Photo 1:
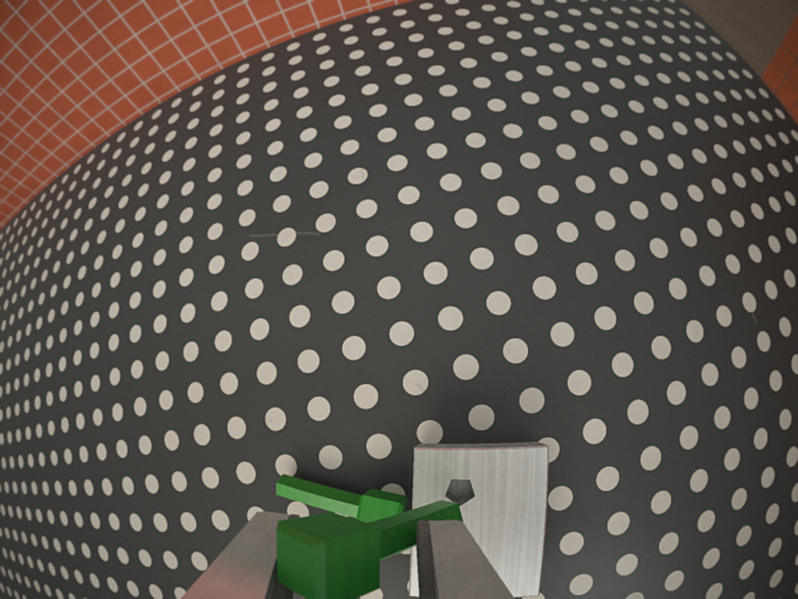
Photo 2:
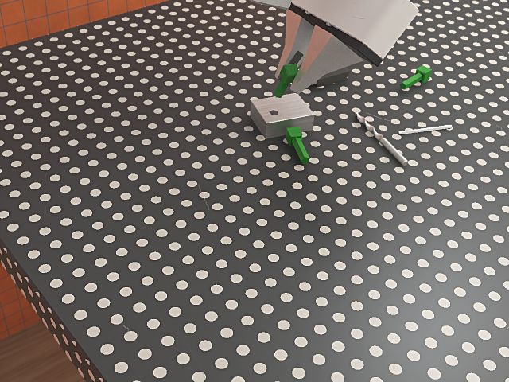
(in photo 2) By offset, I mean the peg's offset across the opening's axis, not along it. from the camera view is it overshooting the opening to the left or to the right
to the right
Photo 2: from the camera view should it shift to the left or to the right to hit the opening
to the left
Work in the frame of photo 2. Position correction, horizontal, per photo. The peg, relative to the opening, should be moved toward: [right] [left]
Left
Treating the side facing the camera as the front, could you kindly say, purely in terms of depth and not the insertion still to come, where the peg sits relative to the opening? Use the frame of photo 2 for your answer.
In front of it
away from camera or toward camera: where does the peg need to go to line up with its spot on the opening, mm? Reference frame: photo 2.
away from camera, 1.3 mm
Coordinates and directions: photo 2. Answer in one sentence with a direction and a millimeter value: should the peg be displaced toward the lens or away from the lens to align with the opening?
It should be displaced 1.3 mm away from the lens.
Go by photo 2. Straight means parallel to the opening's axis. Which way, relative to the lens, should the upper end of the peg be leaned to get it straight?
Away from the lens
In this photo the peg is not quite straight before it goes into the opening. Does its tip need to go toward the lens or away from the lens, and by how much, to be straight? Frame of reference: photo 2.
Toward the lens, 26°
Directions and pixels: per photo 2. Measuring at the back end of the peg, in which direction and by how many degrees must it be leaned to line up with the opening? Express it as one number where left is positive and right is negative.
+13°
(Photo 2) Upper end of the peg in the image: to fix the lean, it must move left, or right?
left
